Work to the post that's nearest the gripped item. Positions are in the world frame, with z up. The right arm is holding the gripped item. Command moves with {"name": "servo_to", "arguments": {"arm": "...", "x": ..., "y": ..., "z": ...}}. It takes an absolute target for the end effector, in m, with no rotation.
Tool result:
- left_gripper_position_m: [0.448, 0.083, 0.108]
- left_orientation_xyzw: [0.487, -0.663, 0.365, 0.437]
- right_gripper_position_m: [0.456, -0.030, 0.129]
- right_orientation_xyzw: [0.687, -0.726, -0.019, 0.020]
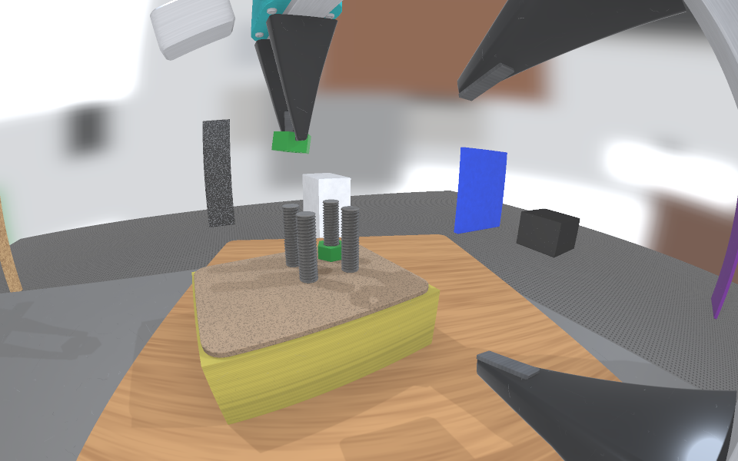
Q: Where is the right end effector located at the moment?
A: [0.456, -0.030, 0.129]
